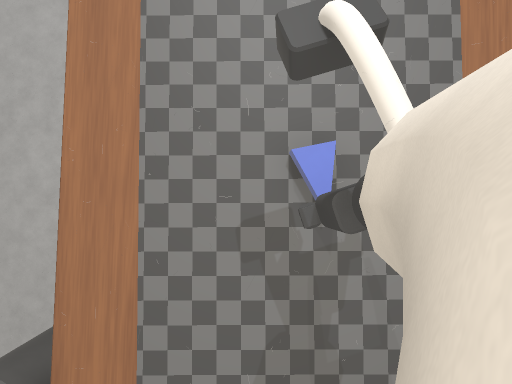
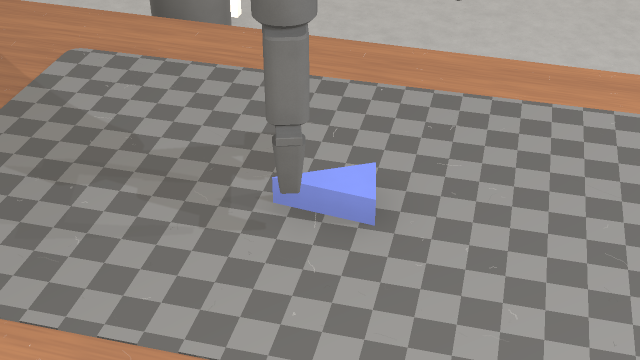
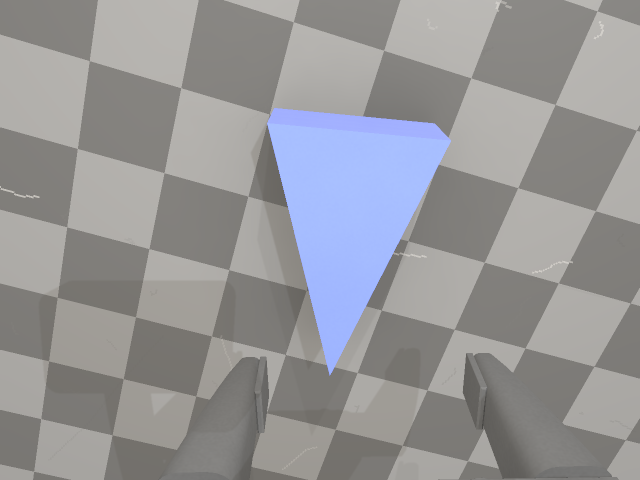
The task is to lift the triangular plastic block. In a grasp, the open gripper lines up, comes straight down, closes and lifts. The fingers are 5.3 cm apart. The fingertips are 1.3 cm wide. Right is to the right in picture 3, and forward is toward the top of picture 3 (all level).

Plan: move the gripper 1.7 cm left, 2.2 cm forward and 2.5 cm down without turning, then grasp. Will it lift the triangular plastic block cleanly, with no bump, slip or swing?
Yes.
